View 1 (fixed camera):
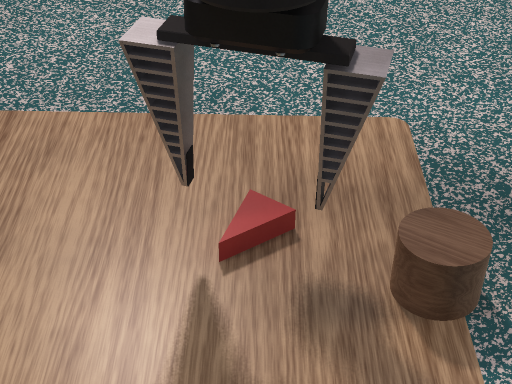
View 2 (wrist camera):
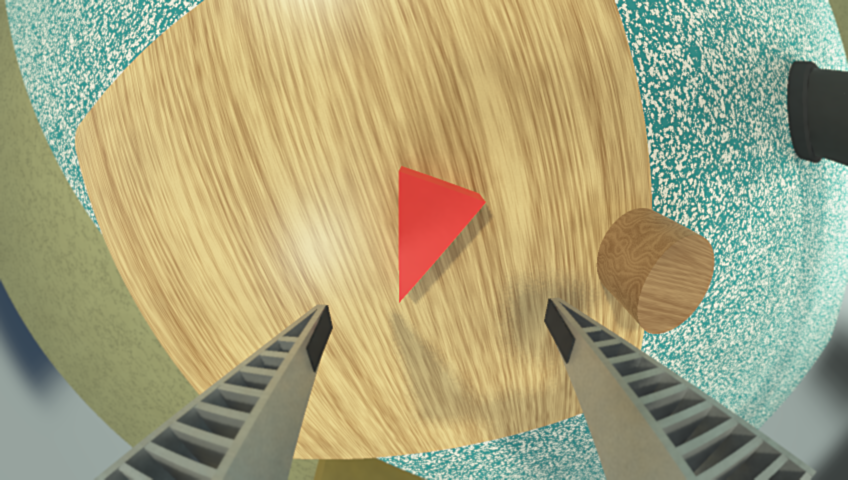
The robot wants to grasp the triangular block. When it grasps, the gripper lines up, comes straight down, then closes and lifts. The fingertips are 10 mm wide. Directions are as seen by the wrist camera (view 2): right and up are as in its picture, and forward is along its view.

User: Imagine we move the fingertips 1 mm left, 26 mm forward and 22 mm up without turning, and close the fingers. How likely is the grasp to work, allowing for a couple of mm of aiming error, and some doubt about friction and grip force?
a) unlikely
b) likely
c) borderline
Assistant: c

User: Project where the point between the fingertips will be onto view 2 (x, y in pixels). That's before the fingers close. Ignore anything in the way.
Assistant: (433, 250)

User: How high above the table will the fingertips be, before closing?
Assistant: 15 mm
